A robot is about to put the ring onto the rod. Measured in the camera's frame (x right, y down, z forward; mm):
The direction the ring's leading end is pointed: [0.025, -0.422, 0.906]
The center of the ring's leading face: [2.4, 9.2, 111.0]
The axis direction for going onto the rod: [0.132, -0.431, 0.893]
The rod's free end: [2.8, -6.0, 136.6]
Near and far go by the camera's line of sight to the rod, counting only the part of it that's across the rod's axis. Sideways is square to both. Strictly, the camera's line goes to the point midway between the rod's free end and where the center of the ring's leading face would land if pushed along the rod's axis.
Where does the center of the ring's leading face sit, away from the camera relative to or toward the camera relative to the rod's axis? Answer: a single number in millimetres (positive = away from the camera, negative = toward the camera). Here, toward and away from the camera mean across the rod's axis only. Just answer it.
2

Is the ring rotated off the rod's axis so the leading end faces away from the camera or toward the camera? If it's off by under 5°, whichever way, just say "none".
none

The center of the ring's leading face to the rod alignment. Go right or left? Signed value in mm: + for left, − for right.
4
